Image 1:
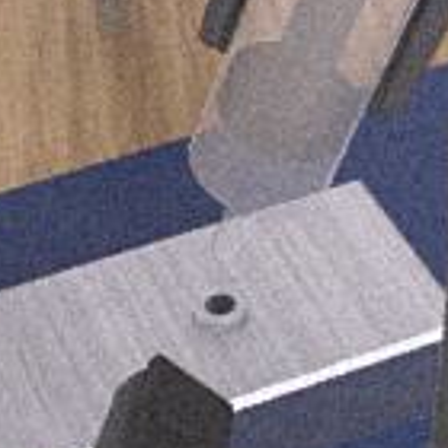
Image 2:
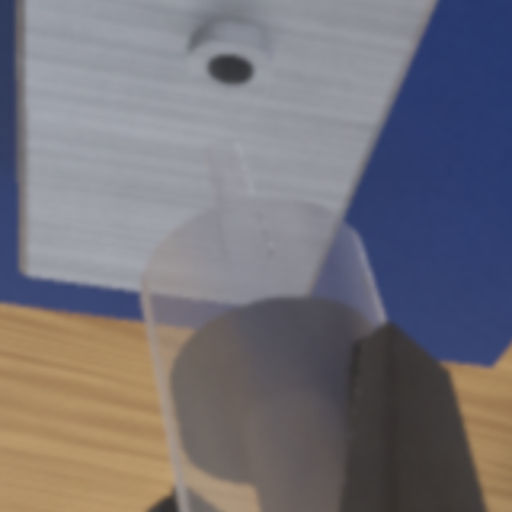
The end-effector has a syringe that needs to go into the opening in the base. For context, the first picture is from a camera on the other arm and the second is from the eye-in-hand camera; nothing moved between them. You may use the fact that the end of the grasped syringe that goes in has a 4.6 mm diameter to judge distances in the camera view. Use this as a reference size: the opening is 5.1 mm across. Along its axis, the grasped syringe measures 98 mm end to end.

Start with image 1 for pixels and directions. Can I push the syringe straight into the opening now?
No. Tilt the syringe's tail end 19° to the left and 6° further from the camera, pivoting on its leading end. Move the syringe 1.1 mm to the left and 0.7 mm nearer to the camera. Then guide it straight in.
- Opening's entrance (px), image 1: (220, 304)
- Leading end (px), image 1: (222, 249)
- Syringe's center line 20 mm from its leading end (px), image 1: (261, 159)
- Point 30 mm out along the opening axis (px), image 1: (208, 157)
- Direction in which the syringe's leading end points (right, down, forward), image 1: [-0.38, 0.65, 0.66]
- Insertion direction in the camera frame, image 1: [-0.04, 0.73, 0.68]
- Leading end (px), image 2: (222, 151)
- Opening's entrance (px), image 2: (230, 69)
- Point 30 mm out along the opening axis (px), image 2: (209, 324)
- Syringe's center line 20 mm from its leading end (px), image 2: (258, 295)
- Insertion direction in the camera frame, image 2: [0.02, -0.93, 0.37]
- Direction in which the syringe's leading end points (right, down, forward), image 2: [-0.24, -0.80, 0.56]
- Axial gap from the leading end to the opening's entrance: 11.1 mm
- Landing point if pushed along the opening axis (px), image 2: (229, 61)
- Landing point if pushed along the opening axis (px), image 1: (226, 301)
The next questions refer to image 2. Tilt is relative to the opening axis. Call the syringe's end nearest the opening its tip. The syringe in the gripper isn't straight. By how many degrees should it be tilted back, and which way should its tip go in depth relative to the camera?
16°, tip toward the camera
